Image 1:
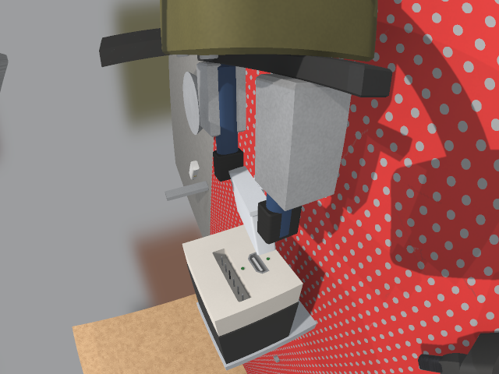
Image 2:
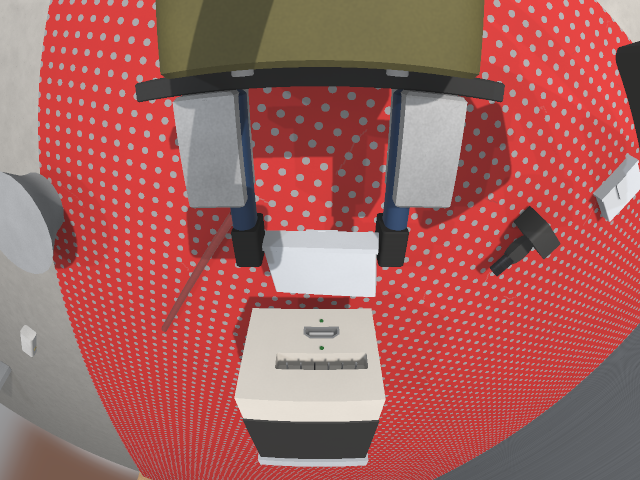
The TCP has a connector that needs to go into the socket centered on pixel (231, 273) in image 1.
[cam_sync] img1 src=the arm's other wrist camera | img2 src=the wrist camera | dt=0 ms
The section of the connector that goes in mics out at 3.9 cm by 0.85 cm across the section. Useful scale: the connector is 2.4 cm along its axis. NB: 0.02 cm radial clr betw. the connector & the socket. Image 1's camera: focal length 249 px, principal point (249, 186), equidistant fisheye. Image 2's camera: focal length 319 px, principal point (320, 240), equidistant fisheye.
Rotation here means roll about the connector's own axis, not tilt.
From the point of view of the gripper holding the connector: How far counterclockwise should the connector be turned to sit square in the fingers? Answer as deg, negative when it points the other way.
10
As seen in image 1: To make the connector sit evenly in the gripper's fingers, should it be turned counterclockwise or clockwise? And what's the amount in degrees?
10° counterclockwise
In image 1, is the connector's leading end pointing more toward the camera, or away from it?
Away
